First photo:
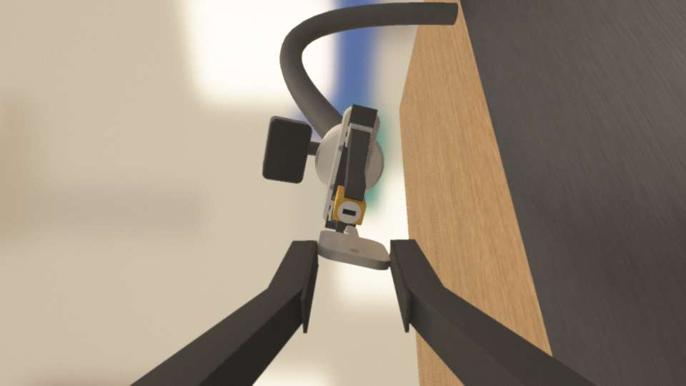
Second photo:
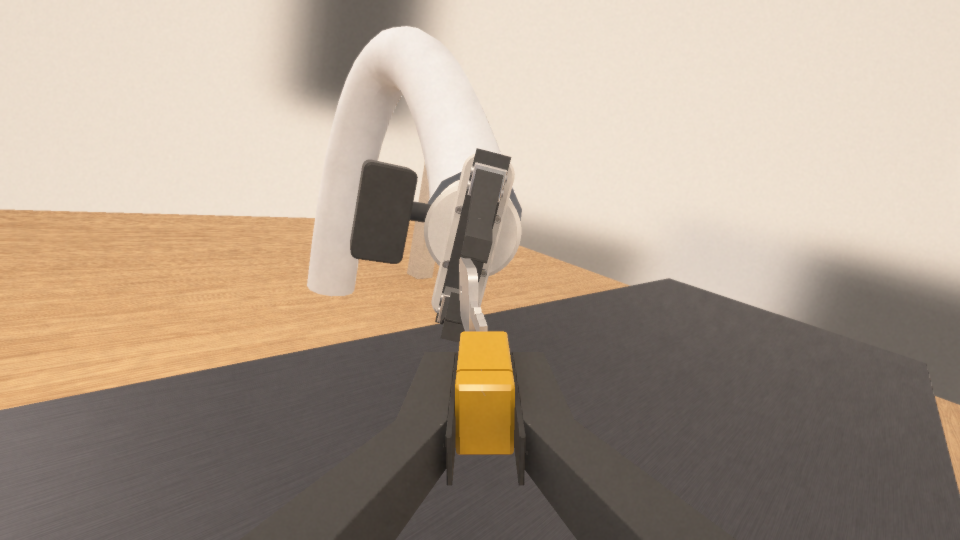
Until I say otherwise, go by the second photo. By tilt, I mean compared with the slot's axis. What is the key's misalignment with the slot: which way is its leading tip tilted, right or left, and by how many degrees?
Right, 10 degrees
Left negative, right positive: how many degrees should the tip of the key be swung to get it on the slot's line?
-10°
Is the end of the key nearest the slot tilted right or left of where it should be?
right
